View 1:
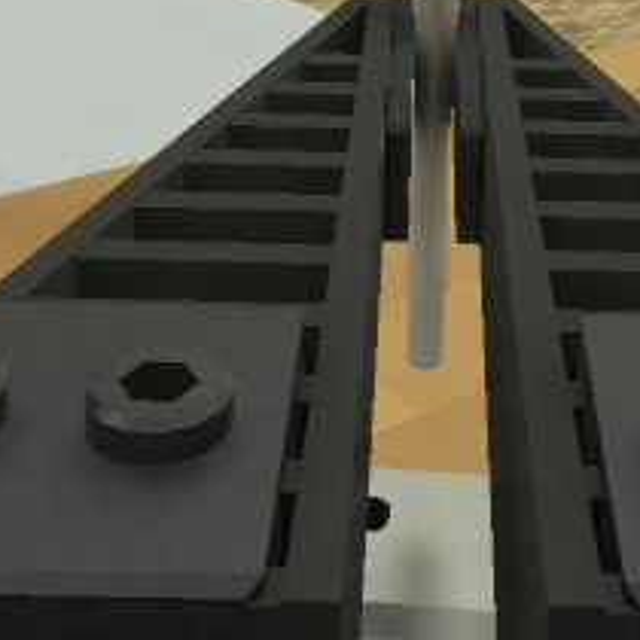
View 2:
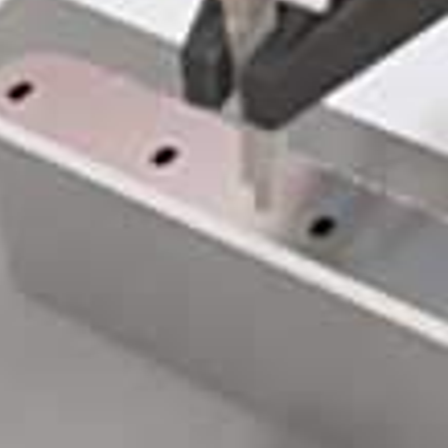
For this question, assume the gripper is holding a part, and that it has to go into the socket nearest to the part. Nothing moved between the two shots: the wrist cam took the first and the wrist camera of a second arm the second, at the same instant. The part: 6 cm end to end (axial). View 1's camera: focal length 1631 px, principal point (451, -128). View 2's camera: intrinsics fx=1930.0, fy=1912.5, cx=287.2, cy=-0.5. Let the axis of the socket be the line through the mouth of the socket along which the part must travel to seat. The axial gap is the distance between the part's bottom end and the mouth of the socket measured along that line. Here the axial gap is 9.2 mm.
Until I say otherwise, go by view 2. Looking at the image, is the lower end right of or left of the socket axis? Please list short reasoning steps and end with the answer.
Lower end at (265, 201), socket at (322, 227)
Gap along the axis ≈ 9.2 mm
Pushed straight in, it lands at (269, 252)
Its miss has a component of 54.1 px left
Scale that way ≈ 7.82 px/mm
Offset = 54.1 / 7.82 = 6.9 mm
Answer: left

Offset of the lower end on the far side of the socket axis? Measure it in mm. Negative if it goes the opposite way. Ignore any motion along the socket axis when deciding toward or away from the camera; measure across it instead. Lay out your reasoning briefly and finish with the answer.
View 2: lower end at (265, 201), socket at (322, 227)
View 1: lower end at (424, 356), socket at (369, 514)
Let g be the gap along the axis, d the offset away from view 2's camera, and s the offset to the right in view 2
s ≈ -6.9 mm
In view 2 it looks 3.5 mm out along the axis: 0.69 g + 0.72 d + 0.01 s = 3.5
In view 1 it looks 11.4 mm out along the axis: 0.81 g - 0.51 d - 0.3 s = 11.4
Solving: g = 9.1 mm, d = -3.8 mm
Answer: -3.8
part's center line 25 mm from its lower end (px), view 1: (434, 56)
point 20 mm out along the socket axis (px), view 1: (374, 273)
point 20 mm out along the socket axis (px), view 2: (316, 113)
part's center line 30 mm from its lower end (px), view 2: (252, 17)
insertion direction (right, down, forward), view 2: [0.04, 0.77, 0.63]
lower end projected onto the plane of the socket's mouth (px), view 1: (421, 460)
